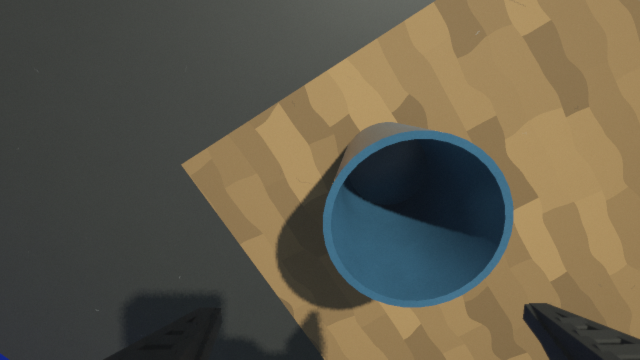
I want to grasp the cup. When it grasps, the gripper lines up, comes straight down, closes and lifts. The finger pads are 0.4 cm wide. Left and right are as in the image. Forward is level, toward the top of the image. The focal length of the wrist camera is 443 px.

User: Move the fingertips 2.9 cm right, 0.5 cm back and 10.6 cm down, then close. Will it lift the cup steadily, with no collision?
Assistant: No.

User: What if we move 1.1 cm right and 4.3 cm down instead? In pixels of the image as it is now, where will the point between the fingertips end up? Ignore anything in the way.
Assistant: [391, 238]
